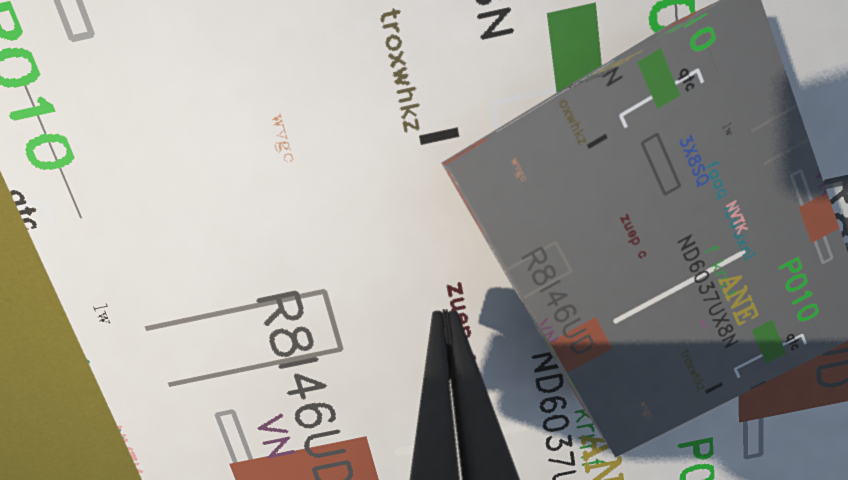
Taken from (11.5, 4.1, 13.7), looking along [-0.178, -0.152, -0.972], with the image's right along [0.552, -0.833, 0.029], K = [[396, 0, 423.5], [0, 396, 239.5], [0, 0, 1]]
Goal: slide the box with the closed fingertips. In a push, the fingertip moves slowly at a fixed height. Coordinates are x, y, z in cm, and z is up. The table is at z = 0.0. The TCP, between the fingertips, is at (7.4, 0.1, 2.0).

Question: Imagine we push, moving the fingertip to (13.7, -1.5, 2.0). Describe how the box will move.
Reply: It slides, and turns clockwise by about 30° (seen from above).
